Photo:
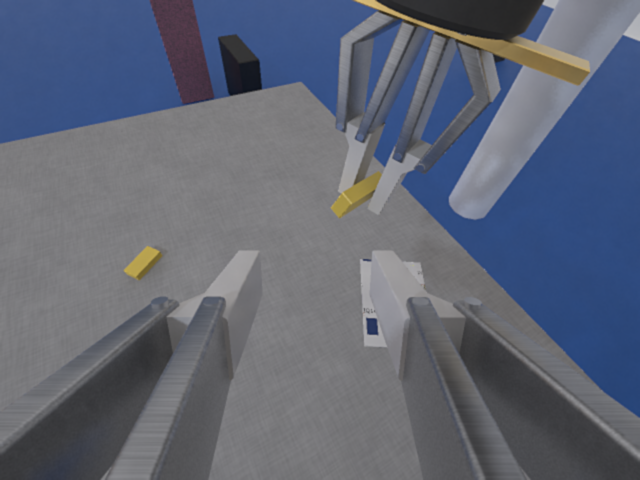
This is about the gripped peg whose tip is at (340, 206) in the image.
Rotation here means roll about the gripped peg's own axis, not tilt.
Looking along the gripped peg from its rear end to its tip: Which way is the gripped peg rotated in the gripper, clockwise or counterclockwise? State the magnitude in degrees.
counterclockwise, 16°
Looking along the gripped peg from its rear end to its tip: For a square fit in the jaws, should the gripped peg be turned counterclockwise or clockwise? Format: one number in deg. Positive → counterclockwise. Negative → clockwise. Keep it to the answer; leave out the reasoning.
-16
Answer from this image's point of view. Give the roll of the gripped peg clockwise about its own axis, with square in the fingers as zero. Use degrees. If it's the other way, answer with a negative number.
16
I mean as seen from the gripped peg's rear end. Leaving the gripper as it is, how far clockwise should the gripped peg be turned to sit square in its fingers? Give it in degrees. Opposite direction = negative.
16
